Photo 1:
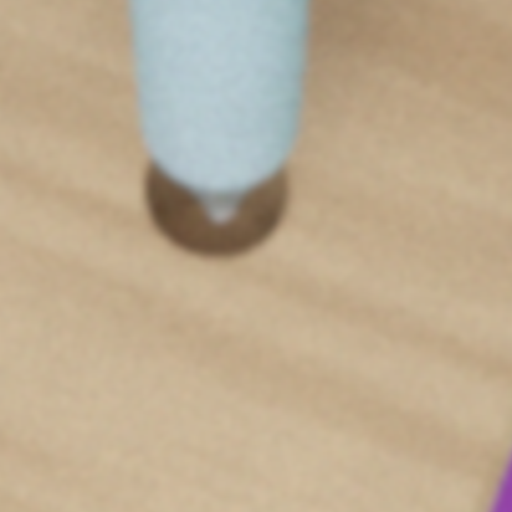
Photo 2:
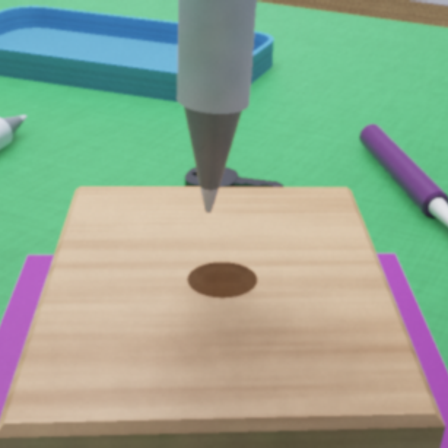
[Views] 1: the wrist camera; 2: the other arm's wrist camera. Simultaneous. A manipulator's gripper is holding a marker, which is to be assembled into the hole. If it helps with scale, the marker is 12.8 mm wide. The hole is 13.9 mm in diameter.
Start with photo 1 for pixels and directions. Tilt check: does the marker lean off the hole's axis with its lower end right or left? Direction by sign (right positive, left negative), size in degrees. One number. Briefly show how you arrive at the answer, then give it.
Lower end at [221, 214]
30 mm back along its center line: [219, 68]
If it were straight, that would be at [237, 79]
The difference has a component of 18.6 px left
At about 13.1 px/mm, that's 18.6 / 13.1 = 1.4 mm
Its top leans asin(1.4 / 30) = 3° that way, so its lower end points right
=> +3

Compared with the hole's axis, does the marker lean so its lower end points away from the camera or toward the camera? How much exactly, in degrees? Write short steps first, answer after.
Lower end at [221, 214]
30 mm back along its center line: [219, 68]
If it were straight, that would be at [237, 79]
The difference has a component of 9.2 px away from the camera
At about 12.03 px/mm, that's 9.2 / 12.03 = 0.8 mm
Its top leans asin(0.8 / 30) = 2° that way, so its lower end points toward the camera
=> toward, 2°

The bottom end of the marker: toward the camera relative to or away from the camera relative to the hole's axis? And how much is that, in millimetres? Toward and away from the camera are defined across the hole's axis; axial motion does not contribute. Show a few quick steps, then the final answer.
Photo 1: lower end at [221, 214], hole at [216, 189]
Photo 2: lower end at [208, 211], hole at [222, 279]
Let g be the gap along the axis, d the offset away from photo 1's camera, and s the offset to the right in photo 1
s ≈ 0.7 mm
In photo 1 it looks -2.1 mm out along the axis: 0.35 g + 0.94 d = -2.1
In photo 2 it looks 13.1 mm out along the axis: 0.86 g - 0.49 d - 0.16 s = 13.1
Solving: g = 11.6 mm, d = -6.6 mm
=> toward, 6.6 mm
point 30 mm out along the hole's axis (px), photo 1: [231, 60]
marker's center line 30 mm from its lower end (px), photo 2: [215, 50]
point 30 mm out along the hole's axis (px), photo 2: [222, 129]
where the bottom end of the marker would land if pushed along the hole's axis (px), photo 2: [209, 263]
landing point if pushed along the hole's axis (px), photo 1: [215, 256]

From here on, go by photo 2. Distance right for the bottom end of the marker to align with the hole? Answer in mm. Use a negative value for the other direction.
+2.7

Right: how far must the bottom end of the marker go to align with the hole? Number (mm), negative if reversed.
+2.7

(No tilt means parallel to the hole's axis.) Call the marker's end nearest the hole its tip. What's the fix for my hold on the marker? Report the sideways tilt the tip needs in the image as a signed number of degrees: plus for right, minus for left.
3°
